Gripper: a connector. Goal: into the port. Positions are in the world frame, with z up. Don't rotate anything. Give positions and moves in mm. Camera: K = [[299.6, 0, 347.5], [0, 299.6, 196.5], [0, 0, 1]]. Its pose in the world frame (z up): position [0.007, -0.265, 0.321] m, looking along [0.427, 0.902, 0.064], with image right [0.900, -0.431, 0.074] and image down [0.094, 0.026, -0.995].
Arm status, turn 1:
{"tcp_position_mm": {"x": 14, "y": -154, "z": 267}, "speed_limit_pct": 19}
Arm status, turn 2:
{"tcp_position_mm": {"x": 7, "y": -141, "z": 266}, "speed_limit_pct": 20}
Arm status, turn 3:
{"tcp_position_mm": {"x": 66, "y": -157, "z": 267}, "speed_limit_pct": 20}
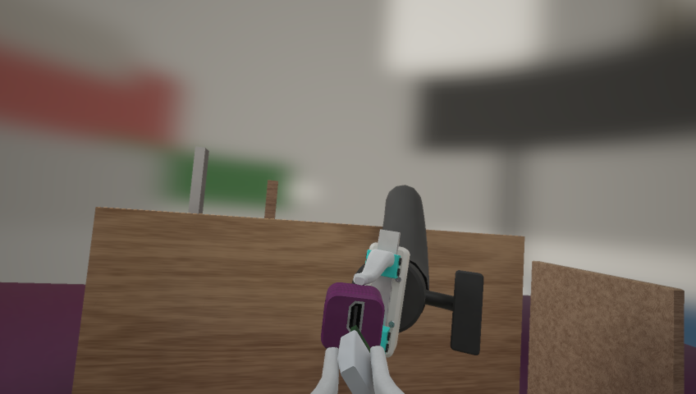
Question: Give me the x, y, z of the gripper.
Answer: {"x": 66, "y": -157, "z": 267}
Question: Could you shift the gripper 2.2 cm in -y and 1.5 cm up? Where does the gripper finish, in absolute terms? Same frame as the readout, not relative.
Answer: {"x": 66, "y": -179, "z": 282}
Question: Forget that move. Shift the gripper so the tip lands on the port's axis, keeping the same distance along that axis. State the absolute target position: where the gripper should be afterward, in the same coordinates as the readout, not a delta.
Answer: {"x": 64, "y": -156, "z": 270}
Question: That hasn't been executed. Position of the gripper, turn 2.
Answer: {"x": 7, "y": -141, "z": 266}
